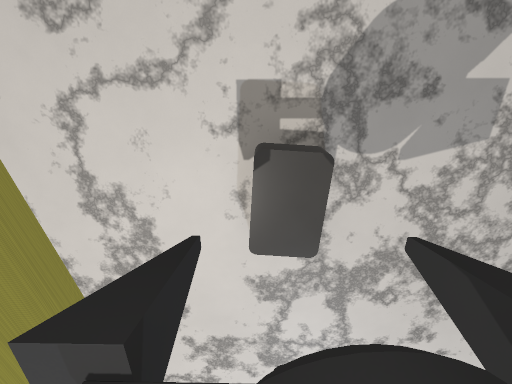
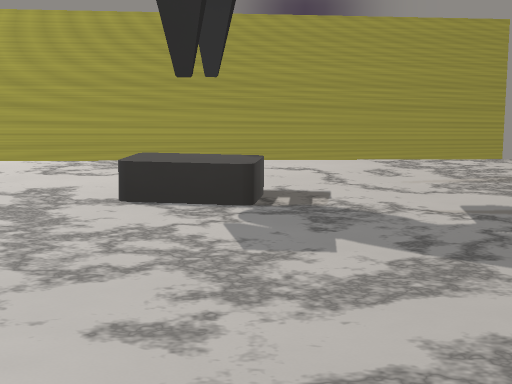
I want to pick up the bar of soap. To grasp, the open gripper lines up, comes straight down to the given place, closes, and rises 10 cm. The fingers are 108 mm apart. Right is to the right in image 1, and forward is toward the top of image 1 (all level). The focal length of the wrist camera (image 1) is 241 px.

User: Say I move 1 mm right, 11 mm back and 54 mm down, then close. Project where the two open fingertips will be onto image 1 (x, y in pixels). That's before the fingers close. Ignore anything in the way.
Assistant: (219, 214) and (363, 215)

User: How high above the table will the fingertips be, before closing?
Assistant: 21 mm

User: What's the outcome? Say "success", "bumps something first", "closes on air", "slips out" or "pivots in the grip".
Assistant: success
